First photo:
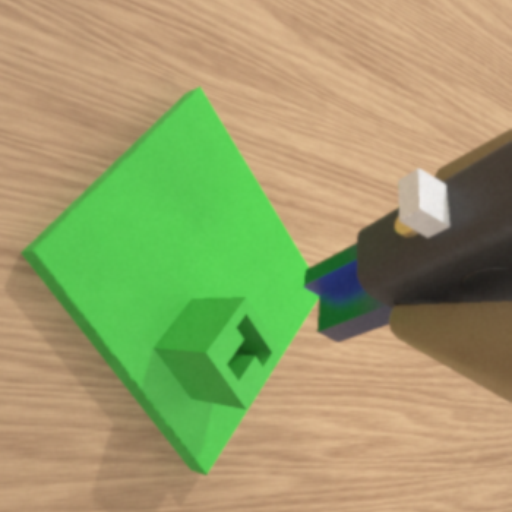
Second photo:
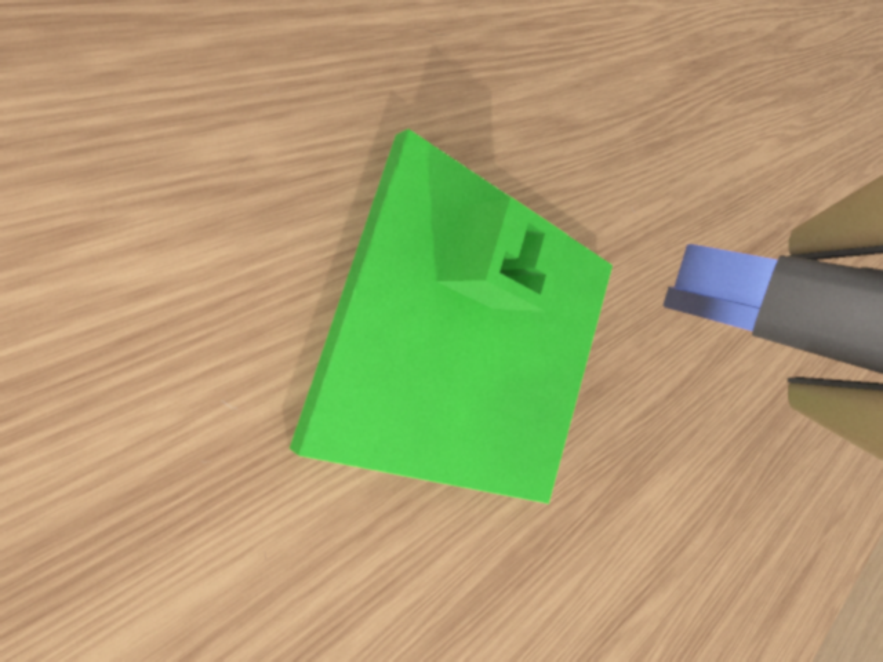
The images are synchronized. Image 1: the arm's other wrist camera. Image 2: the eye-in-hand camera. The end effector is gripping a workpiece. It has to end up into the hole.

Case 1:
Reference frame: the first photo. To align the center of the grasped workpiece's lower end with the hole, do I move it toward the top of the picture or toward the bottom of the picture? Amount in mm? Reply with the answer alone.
10 mm down
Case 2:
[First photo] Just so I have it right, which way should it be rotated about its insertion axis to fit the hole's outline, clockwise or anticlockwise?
Clockwise
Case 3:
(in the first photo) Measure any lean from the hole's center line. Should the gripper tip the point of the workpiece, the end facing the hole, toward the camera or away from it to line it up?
Toward the camera
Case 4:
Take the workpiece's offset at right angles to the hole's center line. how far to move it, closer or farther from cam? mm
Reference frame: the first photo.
farther, 11 mm
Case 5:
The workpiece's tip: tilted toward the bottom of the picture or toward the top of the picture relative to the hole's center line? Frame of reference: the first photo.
Down
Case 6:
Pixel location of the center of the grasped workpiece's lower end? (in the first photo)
(327, 310)
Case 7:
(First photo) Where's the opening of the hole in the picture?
(246, 352)
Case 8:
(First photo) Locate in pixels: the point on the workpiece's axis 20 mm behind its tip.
(417, 272)
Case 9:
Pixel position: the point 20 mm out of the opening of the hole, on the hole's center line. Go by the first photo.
(317, 358)
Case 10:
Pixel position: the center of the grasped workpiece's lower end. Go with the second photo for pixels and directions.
(680, 275)
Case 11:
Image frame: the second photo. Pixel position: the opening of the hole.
(528, 256)
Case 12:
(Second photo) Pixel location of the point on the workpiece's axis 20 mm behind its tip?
(790, 300)
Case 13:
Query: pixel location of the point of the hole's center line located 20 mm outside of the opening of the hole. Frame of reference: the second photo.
(597, 250)
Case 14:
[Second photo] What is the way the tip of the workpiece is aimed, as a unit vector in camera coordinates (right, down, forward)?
[-0.75, -0.30, 0.59]
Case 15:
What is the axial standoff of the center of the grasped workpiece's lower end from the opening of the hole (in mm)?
30
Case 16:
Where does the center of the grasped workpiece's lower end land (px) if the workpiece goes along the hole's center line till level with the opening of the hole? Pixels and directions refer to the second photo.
(569, 278)
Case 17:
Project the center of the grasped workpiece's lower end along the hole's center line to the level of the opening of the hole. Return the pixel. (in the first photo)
(216, 310)
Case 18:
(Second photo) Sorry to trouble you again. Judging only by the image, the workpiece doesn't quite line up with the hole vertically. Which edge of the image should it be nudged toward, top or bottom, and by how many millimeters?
Top, 6 mm
